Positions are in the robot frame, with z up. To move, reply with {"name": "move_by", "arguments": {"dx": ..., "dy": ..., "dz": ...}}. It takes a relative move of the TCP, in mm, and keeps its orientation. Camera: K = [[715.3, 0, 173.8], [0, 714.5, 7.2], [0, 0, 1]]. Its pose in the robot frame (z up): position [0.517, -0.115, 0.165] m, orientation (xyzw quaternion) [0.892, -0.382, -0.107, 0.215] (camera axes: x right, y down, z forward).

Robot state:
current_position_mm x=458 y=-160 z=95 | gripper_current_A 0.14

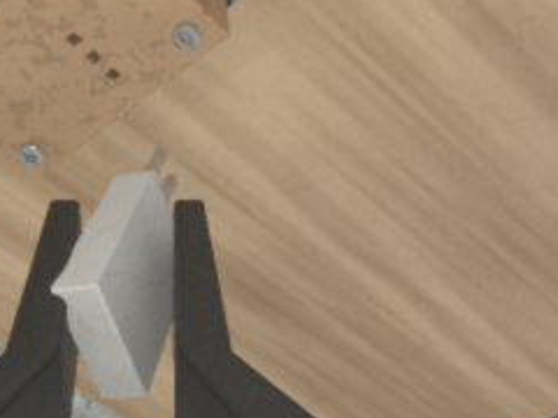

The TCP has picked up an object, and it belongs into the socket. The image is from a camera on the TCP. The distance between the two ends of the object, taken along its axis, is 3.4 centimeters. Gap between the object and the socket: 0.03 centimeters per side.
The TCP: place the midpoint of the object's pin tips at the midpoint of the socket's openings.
{"name": "move_by", "arguments": {"dx": -6, "dy": 15, "dz": -26}}
